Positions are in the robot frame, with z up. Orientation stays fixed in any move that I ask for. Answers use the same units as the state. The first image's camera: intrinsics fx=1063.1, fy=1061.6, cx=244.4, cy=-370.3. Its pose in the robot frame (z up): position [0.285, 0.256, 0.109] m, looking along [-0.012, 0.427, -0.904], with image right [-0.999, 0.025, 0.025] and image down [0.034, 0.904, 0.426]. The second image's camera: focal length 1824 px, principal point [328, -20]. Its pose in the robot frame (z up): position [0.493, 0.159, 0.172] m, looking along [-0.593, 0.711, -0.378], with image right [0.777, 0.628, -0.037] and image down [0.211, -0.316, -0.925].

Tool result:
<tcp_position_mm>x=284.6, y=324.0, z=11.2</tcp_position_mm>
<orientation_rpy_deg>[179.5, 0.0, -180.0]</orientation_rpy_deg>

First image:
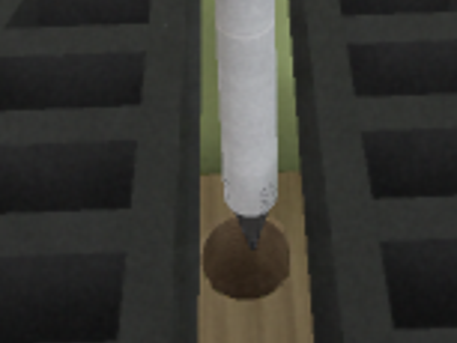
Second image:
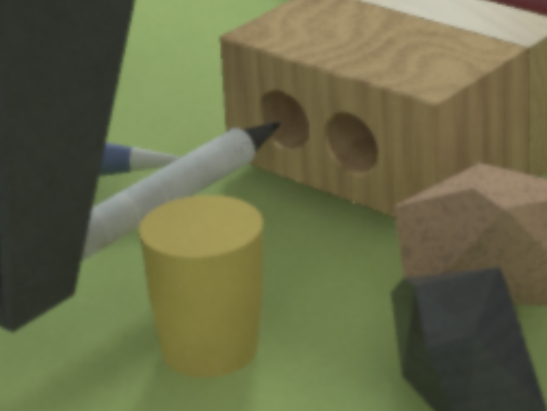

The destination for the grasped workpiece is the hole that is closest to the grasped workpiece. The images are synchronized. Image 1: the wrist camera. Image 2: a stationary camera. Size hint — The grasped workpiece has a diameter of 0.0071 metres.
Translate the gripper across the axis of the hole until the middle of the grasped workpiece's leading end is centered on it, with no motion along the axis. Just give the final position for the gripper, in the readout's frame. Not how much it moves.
x=285.6, y=324.0, z=11.7
